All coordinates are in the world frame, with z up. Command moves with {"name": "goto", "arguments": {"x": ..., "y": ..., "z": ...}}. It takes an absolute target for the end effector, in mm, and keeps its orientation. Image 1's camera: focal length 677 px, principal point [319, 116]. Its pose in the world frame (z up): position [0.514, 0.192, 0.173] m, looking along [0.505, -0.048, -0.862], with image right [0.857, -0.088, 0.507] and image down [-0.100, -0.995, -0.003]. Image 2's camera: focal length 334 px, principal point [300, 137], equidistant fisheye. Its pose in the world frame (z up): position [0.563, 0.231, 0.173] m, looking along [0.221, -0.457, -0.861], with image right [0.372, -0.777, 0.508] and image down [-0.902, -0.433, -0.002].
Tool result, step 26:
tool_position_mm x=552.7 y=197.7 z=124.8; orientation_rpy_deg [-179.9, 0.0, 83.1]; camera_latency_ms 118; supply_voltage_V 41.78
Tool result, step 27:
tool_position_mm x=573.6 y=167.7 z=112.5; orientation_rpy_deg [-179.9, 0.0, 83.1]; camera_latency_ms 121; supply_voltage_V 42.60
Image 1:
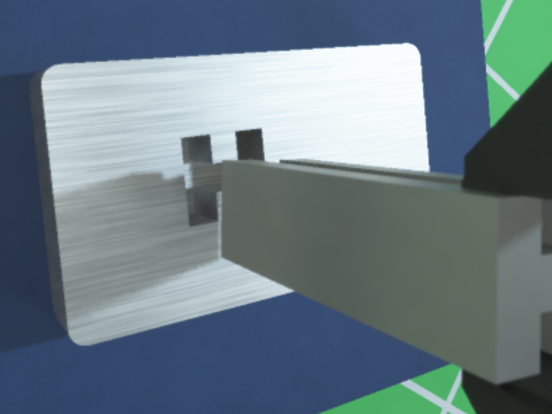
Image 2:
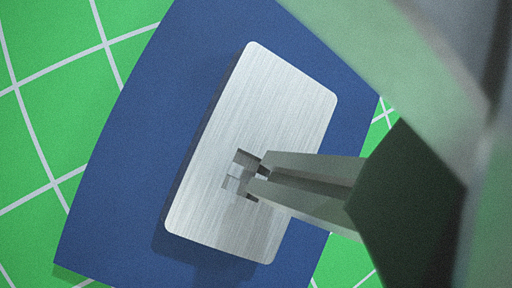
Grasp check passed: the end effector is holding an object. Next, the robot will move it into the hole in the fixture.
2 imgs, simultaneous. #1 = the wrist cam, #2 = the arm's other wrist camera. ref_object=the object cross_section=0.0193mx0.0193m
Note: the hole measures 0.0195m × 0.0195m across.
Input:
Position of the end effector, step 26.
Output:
x=552.7 y=197.7 z=124.8
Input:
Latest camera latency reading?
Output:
121 ms
